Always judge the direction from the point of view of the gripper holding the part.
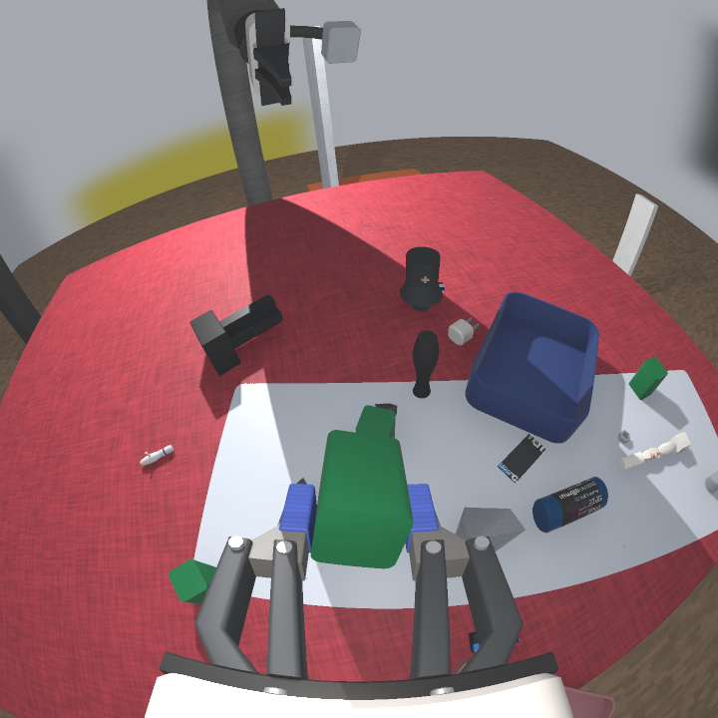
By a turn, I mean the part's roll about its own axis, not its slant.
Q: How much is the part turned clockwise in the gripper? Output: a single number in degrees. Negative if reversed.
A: 10.1
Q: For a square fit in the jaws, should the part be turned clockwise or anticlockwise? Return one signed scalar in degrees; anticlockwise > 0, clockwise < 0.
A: 10.1
